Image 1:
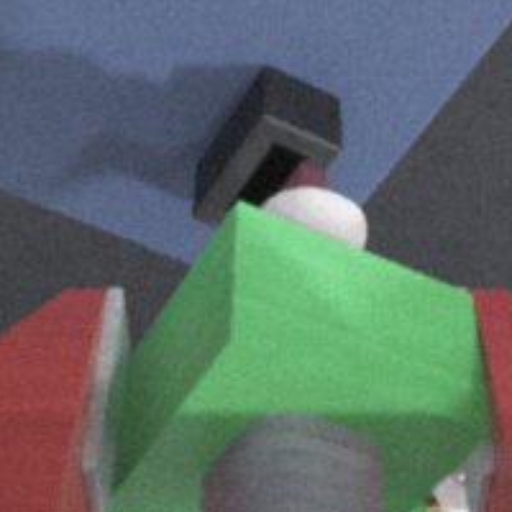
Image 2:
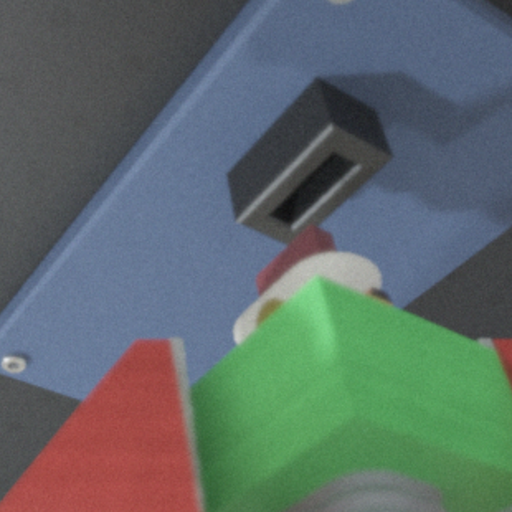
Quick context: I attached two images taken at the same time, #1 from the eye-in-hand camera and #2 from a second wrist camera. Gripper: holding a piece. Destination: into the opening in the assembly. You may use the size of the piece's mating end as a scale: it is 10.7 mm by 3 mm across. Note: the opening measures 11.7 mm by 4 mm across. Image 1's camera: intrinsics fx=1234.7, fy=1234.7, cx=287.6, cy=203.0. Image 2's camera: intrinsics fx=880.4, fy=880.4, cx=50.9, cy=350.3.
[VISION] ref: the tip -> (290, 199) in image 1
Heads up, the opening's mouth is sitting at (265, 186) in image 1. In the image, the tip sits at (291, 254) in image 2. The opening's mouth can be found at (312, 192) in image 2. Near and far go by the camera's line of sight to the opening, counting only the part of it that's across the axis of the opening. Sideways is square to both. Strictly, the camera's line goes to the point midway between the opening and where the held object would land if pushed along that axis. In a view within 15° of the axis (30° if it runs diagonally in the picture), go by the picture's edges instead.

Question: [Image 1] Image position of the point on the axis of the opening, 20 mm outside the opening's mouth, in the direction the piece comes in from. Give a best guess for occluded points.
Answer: (262, 313)
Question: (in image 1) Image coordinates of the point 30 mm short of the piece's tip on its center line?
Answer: (290, 417)
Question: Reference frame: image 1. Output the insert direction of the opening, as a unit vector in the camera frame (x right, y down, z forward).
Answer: [0.00, -0.66, 0.75]
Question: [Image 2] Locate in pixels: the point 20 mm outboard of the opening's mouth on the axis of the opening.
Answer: (345, 312)
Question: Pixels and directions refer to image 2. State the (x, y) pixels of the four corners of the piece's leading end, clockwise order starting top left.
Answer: (256, 275), (310, 223), (328, 232), (274, 282)
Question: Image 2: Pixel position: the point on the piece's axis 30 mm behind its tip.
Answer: (341, 460)
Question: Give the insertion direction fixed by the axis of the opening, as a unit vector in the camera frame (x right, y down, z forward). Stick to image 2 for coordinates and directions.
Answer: [0.00, -0.78, 0.62]
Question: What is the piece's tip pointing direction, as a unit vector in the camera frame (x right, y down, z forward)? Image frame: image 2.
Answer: [0.00, -0.78, 0.62]
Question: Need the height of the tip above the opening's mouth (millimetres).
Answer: 7 mm
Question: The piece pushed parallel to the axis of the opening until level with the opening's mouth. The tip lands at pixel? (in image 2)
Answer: (282, 216)
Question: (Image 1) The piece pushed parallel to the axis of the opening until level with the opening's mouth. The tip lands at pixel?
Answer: (289, 159)
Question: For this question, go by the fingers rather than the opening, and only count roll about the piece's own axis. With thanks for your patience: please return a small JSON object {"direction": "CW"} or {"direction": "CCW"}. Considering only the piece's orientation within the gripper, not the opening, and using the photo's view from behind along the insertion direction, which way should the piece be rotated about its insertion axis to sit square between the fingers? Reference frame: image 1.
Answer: {"direction": "CCW"}
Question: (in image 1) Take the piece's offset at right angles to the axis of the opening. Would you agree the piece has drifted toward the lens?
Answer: Yes
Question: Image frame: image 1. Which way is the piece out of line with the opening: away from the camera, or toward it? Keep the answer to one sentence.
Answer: It is out of line toward the camera.
